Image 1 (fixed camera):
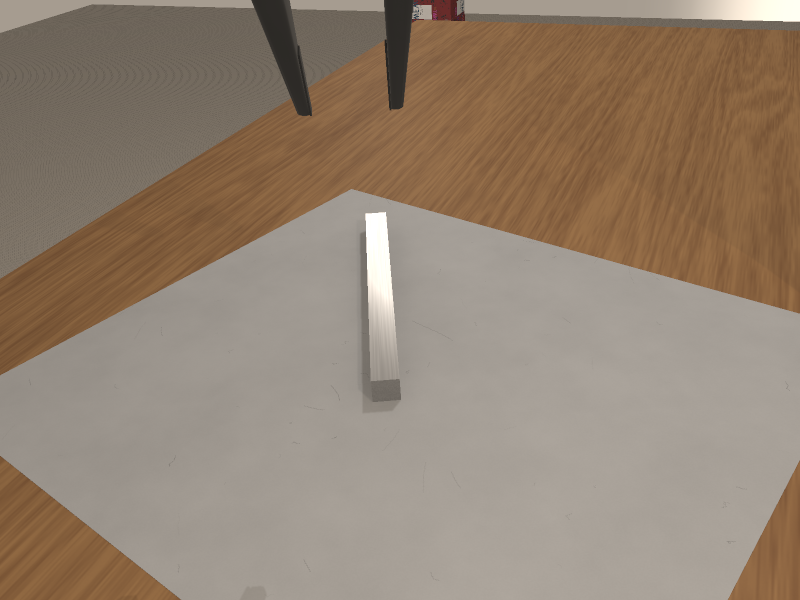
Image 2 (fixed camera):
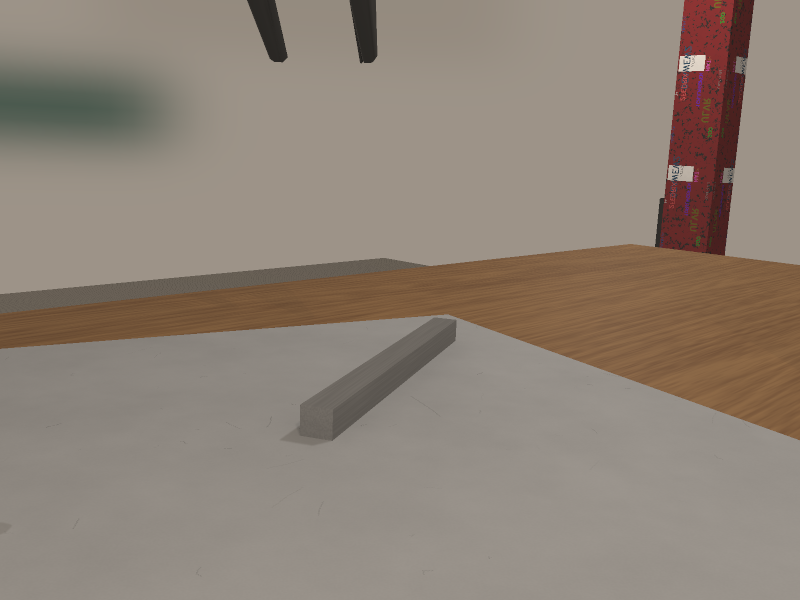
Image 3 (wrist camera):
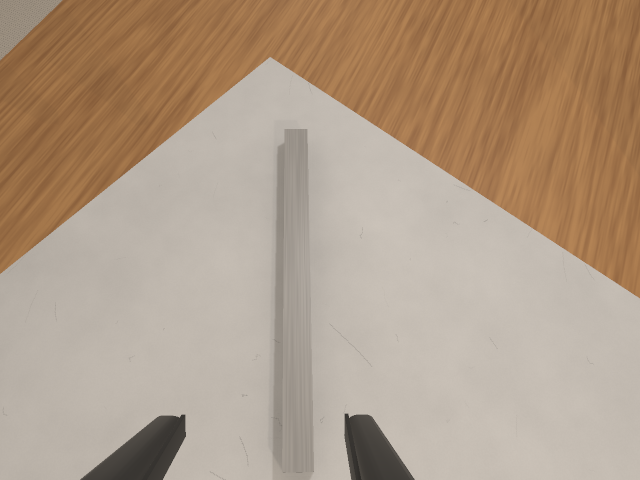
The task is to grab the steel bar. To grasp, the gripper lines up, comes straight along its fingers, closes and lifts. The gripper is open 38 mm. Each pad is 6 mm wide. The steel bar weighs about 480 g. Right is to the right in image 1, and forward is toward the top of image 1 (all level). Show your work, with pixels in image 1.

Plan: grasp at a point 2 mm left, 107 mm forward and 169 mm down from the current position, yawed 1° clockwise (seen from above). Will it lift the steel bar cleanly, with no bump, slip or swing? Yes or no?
Open fingertips: [351, 292] and [404, 289]
Their height above the table: 7 mm
Way in: clear.
The fingers overlap it by 12 mm from their tips.
Width at the pads: 16 mm
Once gripped, the pads press on it head-on.
Weight: about 480 g
Center of mass: [380, 291]
The pads can hold that.
Answer: Yes
